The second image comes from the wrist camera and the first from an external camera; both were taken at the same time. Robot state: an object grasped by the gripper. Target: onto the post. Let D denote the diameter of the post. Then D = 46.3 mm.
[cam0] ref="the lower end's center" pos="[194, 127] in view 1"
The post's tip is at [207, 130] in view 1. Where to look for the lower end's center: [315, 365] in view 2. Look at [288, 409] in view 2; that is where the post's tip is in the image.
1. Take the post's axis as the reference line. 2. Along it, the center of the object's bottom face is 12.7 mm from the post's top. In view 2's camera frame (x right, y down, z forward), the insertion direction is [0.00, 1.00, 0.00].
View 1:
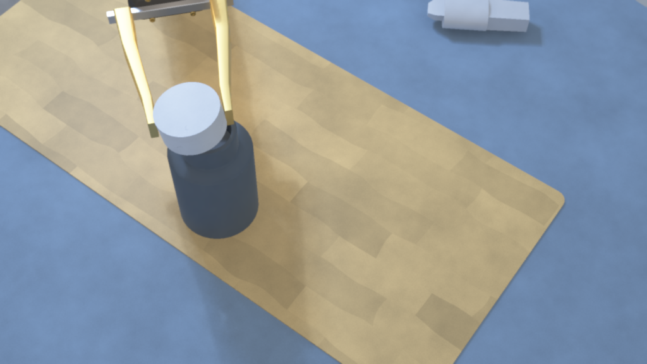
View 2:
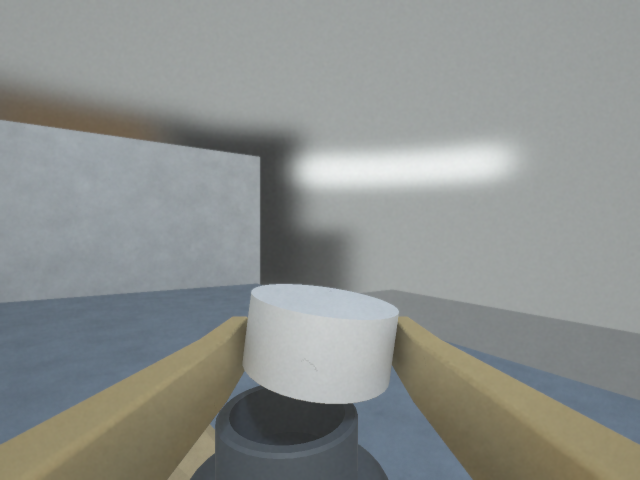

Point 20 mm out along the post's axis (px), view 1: [204, 114]
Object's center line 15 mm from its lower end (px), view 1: [189, 116]
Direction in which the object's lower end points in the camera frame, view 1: [0.12, 0.54, 0.84]
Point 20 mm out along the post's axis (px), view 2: [288, 349]
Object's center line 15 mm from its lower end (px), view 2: [321, 323]
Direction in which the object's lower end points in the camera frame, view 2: [-0.13, 0.99, 0.02]
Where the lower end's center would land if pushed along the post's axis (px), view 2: [315, 402]
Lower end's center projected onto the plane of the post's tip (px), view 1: [196, 137]
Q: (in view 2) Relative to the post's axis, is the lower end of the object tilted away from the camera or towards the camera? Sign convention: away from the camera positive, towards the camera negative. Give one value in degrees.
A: 1
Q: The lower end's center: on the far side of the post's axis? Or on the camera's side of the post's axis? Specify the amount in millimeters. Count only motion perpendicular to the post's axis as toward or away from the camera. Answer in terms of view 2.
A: 5 mm to the far side
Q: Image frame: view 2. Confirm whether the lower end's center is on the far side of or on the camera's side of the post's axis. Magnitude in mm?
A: 5 mm to the far side
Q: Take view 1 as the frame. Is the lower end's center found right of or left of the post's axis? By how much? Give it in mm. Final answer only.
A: 9 mm left
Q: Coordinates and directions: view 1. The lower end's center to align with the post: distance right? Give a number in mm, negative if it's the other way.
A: 9
